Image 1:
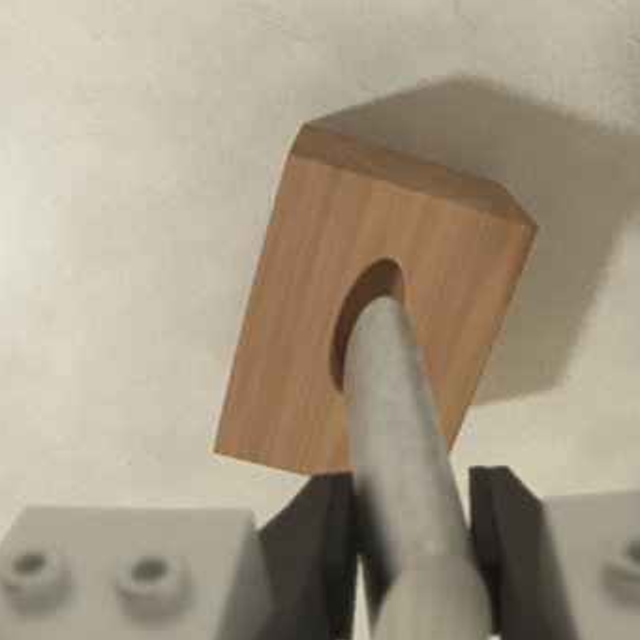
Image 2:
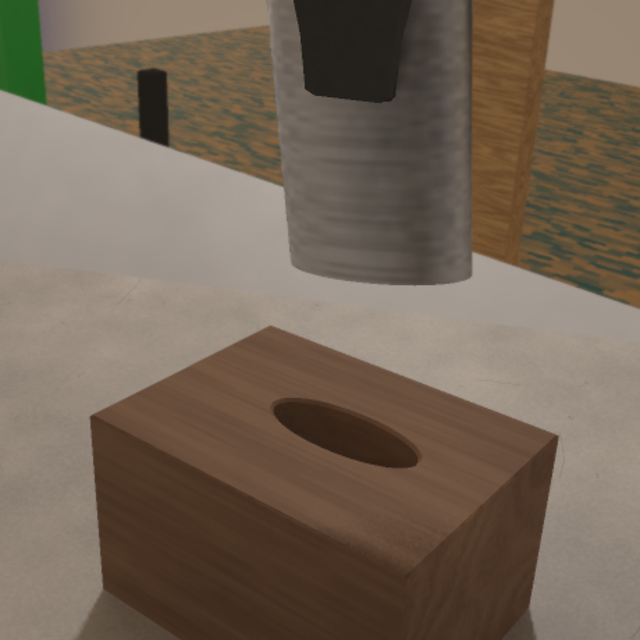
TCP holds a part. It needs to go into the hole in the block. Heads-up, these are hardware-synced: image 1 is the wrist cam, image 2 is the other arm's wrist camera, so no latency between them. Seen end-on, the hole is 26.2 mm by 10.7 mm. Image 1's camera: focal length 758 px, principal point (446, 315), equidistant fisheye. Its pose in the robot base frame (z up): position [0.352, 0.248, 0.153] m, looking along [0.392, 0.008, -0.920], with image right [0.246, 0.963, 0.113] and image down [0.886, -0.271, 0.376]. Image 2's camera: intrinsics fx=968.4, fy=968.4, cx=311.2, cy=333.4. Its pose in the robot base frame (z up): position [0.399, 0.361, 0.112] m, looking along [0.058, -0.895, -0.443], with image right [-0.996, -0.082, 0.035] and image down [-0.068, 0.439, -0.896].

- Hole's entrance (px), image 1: (367, 329)
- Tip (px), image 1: (382, 383)
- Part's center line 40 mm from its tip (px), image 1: (423, 612)
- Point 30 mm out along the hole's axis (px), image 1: (372, 417)
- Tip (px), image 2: (378, 267)
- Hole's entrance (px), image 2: (343, 430)
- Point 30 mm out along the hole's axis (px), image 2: (354, 245)
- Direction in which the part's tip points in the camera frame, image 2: [0.08, 0.89, 0.46]
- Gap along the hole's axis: 28.1 mm
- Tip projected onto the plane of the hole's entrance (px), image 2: (366, 441)
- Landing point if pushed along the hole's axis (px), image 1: (376, 306)
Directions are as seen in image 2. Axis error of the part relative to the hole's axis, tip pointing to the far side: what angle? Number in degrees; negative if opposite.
+1
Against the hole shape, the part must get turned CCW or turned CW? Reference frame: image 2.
CW
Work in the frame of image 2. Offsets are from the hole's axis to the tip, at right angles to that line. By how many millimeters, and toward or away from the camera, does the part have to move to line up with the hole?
2.6 mm away from the camera.
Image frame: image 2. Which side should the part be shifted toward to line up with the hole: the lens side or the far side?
the far side
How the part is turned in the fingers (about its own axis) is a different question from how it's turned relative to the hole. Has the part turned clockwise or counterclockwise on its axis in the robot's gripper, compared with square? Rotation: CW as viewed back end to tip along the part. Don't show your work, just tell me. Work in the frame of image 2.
Clockwise
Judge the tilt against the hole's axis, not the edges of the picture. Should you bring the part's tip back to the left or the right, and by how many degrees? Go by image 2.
The left, 6°
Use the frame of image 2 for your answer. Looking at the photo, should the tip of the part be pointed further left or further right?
It should be pointed further left.
